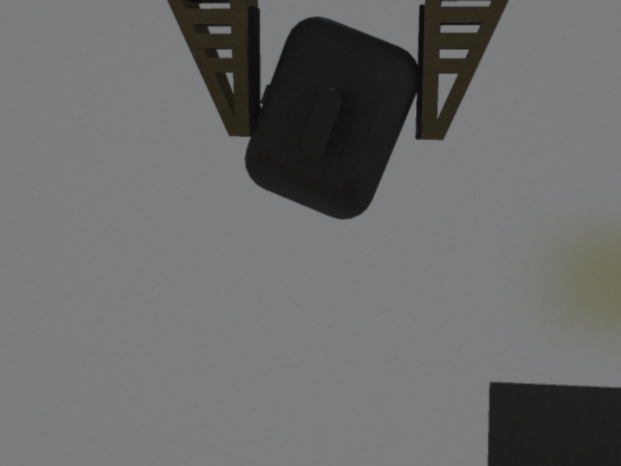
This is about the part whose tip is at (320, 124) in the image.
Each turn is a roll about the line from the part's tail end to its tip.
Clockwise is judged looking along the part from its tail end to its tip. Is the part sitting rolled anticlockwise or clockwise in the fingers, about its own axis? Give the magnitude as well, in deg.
21 degrees anticlockwise
